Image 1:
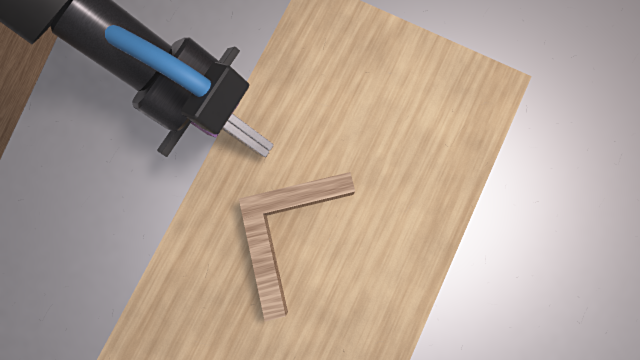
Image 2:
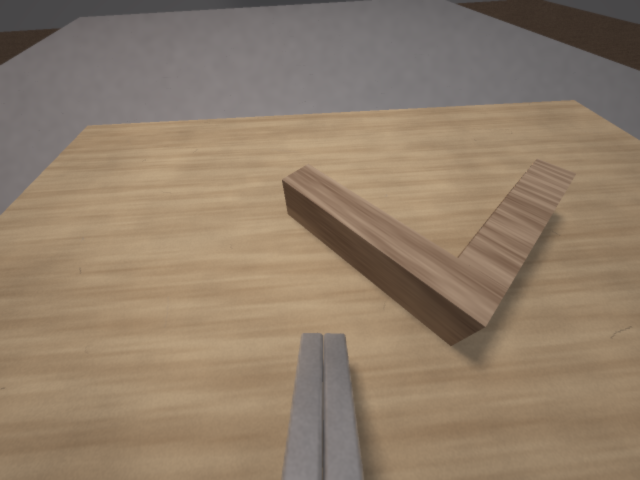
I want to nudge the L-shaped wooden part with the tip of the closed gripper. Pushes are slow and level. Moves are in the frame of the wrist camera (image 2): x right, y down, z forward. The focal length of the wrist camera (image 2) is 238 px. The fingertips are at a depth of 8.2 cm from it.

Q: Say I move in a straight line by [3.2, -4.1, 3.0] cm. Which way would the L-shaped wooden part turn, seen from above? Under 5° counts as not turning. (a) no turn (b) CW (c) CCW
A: b

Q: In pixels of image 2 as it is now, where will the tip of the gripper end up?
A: [390, 233]

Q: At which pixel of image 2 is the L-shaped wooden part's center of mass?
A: [435, 235]
